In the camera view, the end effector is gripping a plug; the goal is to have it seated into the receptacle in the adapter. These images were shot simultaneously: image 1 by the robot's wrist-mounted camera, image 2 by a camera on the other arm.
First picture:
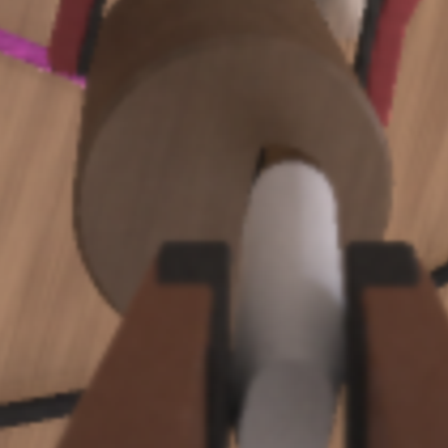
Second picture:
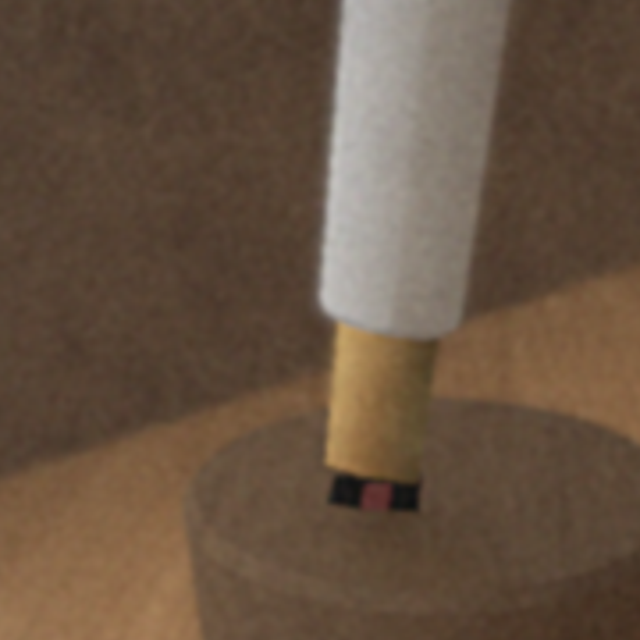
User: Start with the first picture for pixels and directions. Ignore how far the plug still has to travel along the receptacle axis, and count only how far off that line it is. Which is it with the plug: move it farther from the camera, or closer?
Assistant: Move it farther from the camera, 2.2 mm.
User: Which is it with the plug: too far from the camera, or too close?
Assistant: Too close to the camera, 2.2 mm.
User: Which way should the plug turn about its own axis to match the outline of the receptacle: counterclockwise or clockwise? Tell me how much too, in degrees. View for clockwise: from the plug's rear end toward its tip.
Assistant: 2° clockwise
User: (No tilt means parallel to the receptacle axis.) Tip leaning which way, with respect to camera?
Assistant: Away from the camera.
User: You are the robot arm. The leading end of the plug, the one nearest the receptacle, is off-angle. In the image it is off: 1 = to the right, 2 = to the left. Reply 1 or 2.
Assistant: 1
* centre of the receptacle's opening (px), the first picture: (280, 181)
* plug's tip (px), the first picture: (287, 176)
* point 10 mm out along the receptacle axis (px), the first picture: (291, 219)
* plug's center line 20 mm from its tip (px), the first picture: (287, 254)
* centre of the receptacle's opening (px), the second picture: (375, 489)
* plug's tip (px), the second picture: (373, 460)
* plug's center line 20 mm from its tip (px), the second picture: (404, 194)
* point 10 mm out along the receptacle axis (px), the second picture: (370, 373)
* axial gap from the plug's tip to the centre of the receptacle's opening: 3.6 mm
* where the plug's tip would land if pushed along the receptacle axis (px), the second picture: (375, 502)
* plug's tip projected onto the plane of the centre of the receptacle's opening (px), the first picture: (284, 164)
